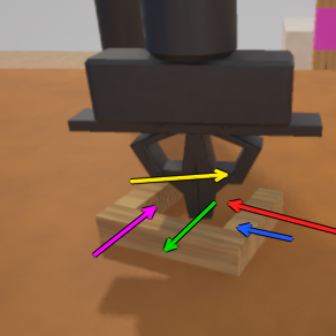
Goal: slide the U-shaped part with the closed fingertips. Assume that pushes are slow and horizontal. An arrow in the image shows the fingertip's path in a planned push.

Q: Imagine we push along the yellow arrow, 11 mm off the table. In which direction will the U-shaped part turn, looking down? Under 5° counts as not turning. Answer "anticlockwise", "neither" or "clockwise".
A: clockwise
